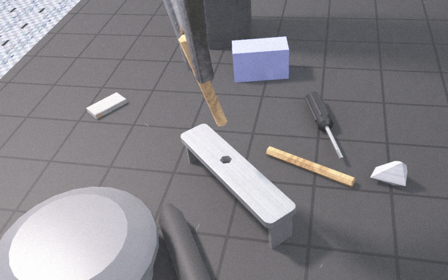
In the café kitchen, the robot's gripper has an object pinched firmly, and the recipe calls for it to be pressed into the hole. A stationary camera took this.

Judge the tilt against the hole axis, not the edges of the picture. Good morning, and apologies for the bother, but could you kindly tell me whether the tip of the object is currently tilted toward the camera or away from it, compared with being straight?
Away

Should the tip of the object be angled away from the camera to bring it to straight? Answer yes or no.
no

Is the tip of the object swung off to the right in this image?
Yes.

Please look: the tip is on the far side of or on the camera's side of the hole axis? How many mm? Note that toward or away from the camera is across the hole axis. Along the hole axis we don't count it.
Camera's side, 0.1 mm

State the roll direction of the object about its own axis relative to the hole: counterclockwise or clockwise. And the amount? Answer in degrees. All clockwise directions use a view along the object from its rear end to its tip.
Hard to tell from this view: somewhere between 34 deg clockwise and 2 deg clockwise. A closer look or another angle would help.
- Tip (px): (221, 122)
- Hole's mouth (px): (225, 159)
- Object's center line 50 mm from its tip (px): (198, 70)
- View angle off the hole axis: 47 deg
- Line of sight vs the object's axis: 46 deg
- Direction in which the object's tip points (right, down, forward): [0.29, 0.63, 0.72]
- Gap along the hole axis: 35.9 mm
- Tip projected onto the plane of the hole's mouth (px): (225, 159)
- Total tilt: 14 deg
